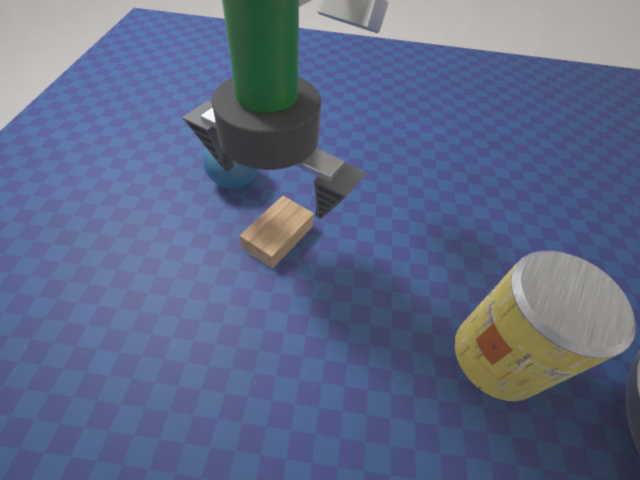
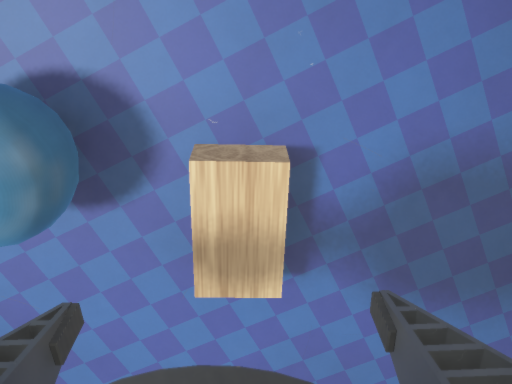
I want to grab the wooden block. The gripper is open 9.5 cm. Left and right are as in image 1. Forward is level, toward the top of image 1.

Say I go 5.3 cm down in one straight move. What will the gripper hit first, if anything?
Nothing
